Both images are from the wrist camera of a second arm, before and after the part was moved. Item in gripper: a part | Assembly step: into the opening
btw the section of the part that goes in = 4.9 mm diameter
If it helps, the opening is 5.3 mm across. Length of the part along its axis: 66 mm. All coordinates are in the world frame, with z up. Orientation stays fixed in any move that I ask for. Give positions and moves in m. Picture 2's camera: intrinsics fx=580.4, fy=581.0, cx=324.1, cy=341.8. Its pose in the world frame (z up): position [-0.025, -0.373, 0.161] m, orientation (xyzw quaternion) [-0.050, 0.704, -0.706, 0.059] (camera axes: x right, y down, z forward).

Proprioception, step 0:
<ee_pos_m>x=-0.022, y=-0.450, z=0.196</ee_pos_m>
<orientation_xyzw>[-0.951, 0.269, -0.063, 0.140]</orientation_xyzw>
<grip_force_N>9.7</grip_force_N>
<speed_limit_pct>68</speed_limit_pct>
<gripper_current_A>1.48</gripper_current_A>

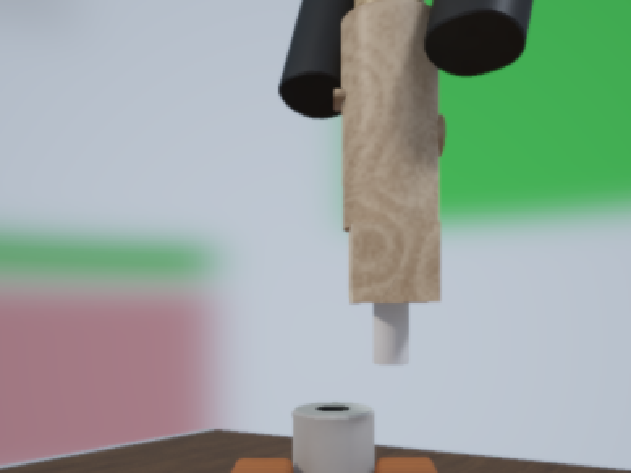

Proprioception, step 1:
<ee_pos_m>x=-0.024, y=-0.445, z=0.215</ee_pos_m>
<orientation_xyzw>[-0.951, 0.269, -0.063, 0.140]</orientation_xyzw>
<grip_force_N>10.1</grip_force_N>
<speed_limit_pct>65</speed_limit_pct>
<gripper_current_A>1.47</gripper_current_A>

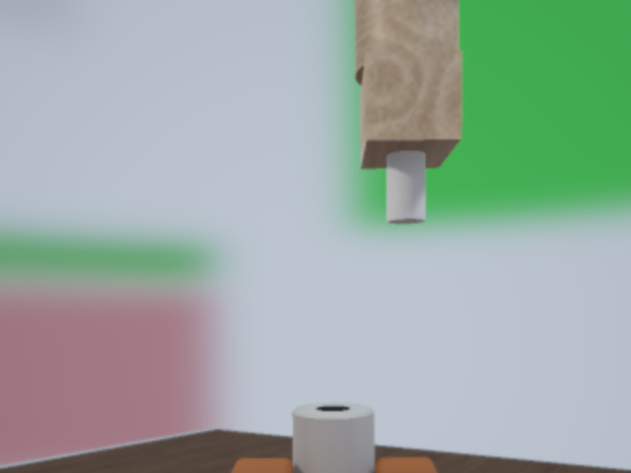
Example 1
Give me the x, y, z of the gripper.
x=-0.024, y=-0.445, z=0.215
